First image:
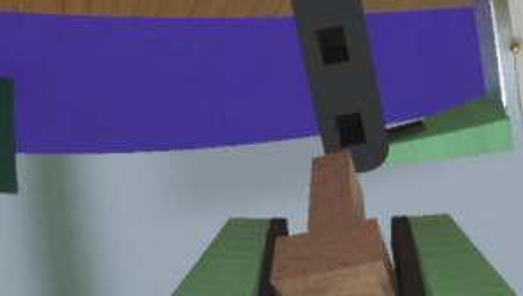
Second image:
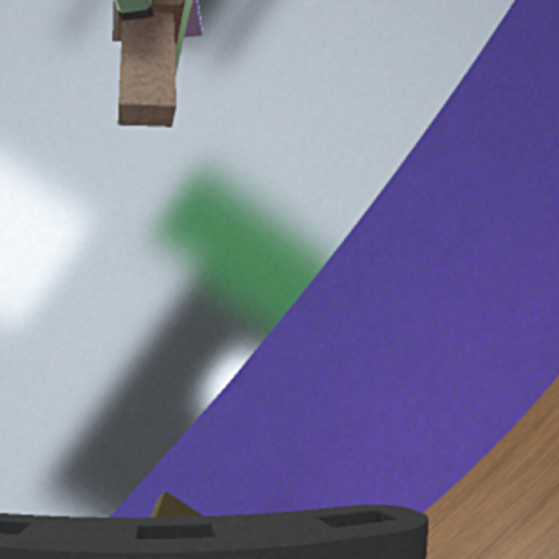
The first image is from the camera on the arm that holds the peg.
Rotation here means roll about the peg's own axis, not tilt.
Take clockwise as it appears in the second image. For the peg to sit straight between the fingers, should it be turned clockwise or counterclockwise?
counterclockwise
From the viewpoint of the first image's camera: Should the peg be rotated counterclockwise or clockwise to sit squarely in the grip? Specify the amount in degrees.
clockwise, 15 degrees
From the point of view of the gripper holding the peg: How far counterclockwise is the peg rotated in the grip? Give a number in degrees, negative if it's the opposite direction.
15
